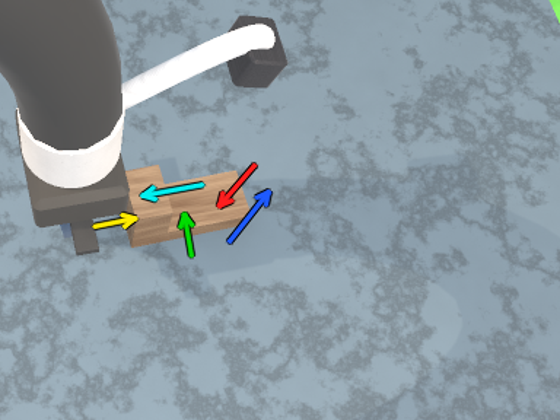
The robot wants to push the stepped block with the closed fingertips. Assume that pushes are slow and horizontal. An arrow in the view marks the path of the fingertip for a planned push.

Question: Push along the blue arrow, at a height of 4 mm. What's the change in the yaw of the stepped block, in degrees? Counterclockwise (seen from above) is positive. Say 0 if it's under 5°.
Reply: 15
